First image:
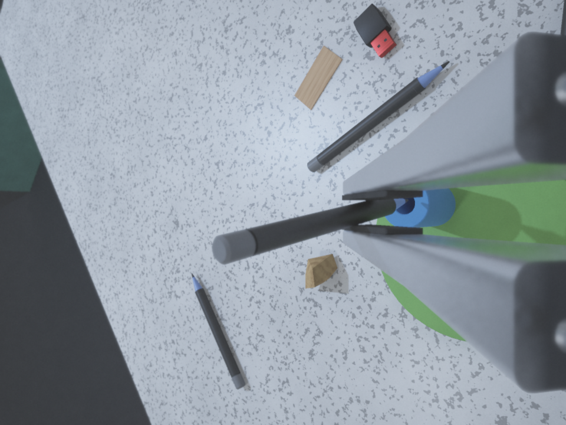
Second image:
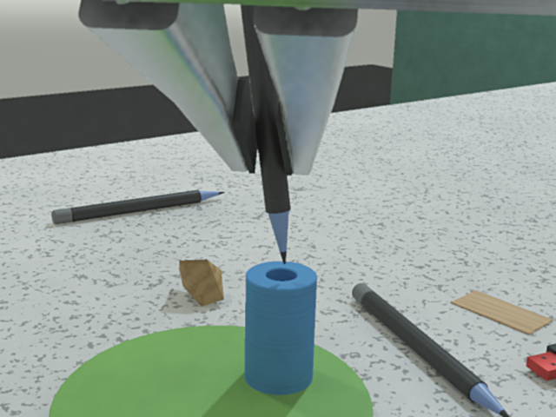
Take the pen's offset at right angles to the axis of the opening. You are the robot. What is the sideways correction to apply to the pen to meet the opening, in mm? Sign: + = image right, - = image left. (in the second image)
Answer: -1.0 mm
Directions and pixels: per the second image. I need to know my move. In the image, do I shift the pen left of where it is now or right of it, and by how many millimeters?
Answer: Left of it, 1.0 mm
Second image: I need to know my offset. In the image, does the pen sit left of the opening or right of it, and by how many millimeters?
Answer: Right of it, 1.0 mm
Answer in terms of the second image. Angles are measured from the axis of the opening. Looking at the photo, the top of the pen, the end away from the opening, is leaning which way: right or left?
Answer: left
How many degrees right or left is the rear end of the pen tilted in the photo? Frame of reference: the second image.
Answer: 8° left.
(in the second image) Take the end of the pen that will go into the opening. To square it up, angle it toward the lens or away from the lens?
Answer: Away from the lens
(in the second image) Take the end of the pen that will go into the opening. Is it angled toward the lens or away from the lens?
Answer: Toward the lens
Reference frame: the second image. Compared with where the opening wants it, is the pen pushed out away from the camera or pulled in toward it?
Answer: Pulled in
